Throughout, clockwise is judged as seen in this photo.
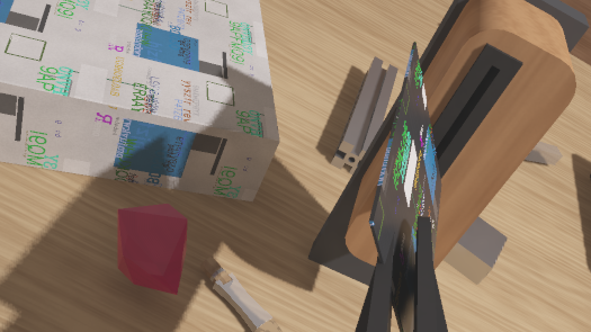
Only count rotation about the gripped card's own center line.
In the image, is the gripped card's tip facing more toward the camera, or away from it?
away
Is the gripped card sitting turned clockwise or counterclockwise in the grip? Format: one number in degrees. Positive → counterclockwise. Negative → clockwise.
12
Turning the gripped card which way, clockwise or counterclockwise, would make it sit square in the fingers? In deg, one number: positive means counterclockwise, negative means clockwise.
-12
